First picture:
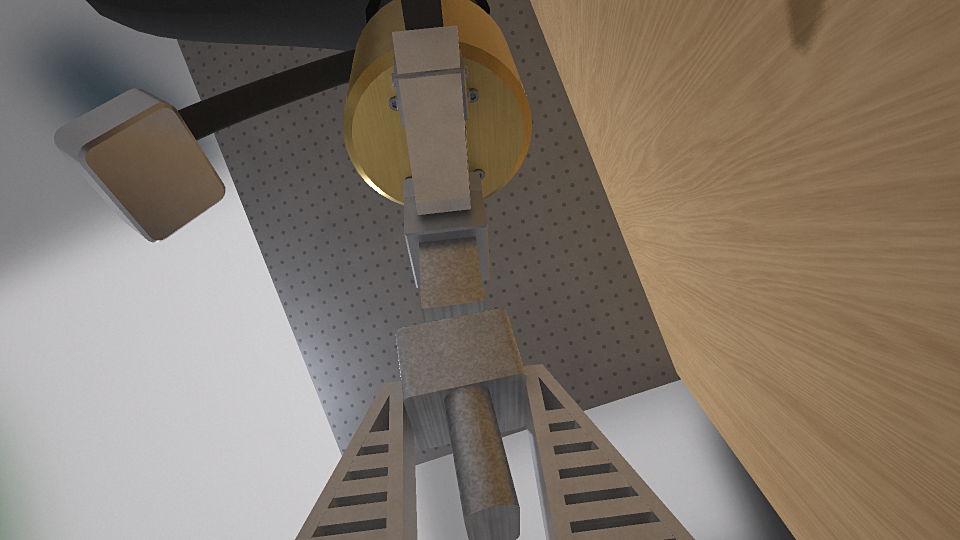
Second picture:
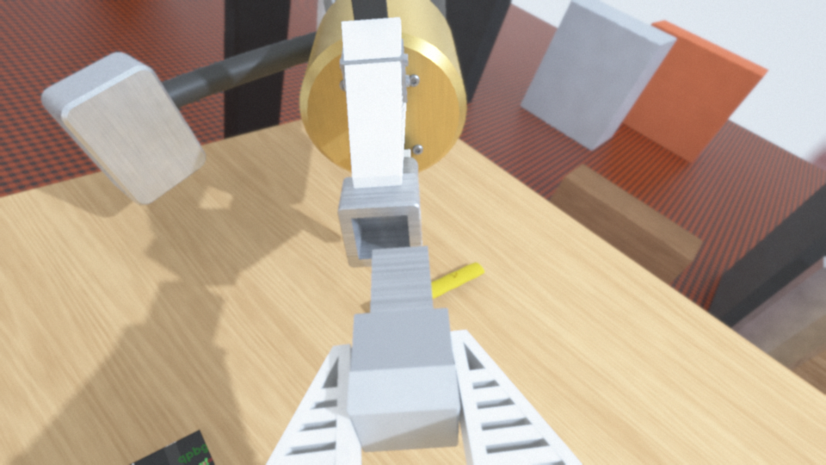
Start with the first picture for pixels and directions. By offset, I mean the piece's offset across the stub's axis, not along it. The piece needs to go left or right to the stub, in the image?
Right
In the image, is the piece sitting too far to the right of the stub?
No
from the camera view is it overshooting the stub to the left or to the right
to the left
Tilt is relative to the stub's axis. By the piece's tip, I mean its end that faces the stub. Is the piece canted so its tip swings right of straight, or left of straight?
Left
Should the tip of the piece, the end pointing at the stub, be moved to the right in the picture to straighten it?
Yes
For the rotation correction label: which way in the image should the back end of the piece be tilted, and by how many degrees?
Left, 6°
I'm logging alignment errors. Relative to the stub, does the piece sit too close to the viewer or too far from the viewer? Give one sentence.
It sits too close to the viewer.
